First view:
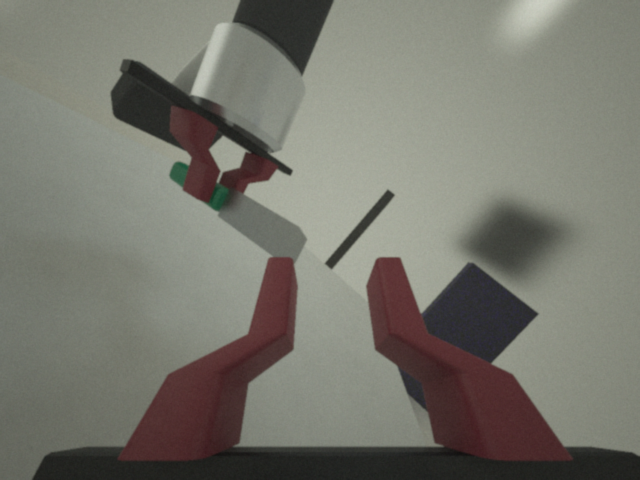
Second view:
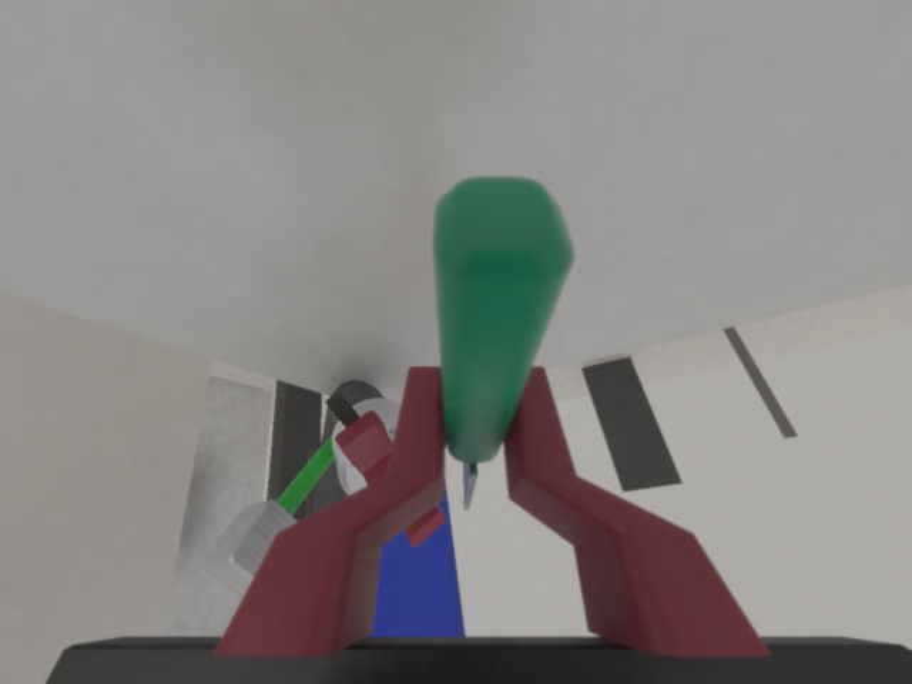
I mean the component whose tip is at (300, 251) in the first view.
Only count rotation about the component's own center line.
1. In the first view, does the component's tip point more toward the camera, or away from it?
toward
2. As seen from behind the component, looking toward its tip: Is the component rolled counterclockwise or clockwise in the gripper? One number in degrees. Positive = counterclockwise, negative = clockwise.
0.0
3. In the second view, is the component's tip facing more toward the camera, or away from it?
away
